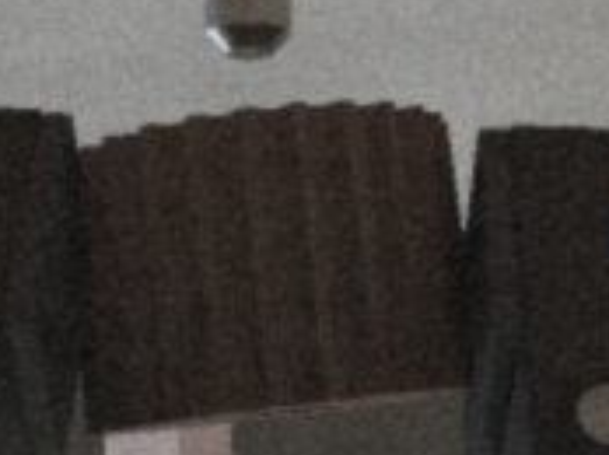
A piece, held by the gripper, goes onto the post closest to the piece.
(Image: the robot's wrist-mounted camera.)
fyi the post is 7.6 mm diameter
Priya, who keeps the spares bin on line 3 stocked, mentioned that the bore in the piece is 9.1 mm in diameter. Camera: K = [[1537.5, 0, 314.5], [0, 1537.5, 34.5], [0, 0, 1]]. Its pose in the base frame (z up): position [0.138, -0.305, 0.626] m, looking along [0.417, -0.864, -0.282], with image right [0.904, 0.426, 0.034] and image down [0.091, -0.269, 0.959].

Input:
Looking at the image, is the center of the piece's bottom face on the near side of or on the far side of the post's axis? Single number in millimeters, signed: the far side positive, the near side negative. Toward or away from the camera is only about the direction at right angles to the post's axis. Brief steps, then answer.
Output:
Leading end at (257,147), post at (249,54)
Gap along the axis ≈ 7.0 mm
Pushed straight on, it lands at (255,70)
Its miss has a component of 16.1 px to the far side
Scale that way ≈ 3.05 px/mm
Offset = 16.1 / 3.05 = 5.3 mm
Final answer: 5.3
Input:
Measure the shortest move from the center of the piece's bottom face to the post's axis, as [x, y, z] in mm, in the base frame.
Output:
[-2.6, 4.6, 0.0]
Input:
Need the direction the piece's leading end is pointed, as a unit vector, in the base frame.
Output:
[-0.09, -0.02, -1.00]
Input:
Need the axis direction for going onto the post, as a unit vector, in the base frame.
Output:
[0.00, 0.00, -1.00]
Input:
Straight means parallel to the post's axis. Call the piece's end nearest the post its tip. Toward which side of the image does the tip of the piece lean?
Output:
Left
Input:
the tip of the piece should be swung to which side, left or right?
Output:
right
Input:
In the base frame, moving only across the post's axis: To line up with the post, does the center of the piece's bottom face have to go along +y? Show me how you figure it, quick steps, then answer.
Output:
Move right ≈ -0.5 mm, along [0.92, 0.40, 0.00]
Move to the far side ≈ -5.3 mm, along [0.40, -0.92, 0.00]
y: -0.5 × 0.4 + -5.3 × -0.92 = 4.7 mm
Final answer: Yes
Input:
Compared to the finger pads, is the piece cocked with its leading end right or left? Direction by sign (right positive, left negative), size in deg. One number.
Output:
-9
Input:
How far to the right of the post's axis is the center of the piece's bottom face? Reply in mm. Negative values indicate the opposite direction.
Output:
0.5
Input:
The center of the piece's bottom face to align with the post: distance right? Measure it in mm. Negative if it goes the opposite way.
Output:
-0.5
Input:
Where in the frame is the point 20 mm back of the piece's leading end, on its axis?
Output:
(283,379)
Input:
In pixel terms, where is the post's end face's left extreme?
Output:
(225,54)
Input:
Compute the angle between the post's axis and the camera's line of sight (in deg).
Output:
74°
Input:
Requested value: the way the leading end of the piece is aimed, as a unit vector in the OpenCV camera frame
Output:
[-0.12, -0.96, 0.26]
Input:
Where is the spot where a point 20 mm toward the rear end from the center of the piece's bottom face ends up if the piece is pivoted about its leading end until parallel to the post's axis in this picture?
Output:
(263,380)
